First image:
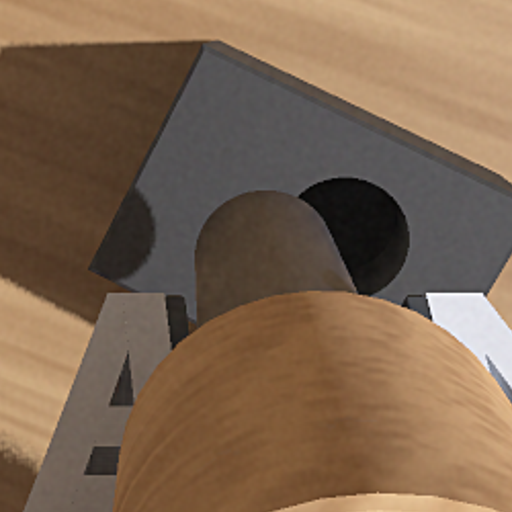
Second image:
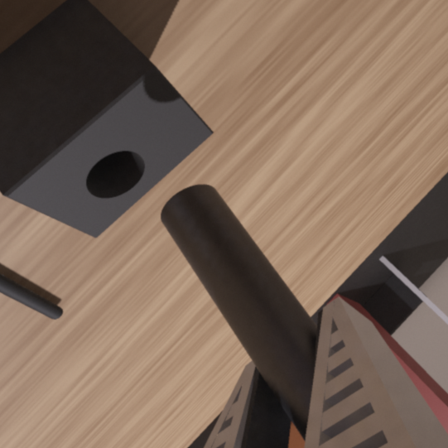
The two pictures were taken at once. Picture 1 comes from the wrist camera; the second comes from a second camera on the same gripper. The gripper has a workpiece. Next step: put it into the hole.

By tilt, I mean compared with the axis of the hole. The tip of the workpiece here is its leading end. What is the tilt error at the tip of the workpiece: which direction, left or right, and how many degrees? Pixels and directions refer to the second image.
Right, 6°
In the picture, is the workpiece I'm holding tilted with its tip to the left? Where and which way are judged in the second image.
No
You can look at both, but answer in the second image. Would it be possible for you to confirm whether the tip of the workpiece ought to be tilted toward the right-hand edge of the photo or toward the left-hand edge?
It ought to be tilted toward the left-hand edge.
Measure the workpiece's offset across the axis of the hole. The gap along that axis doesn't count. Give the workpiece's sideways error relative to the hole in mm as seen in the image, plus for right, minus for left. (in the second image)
+7.7 mm
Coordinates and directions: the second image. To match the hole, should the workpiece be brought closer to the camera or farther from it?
Farther
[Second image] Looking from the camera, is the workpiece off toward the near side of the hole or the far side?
Near side
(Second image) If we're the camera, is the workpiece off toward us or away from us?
toward us
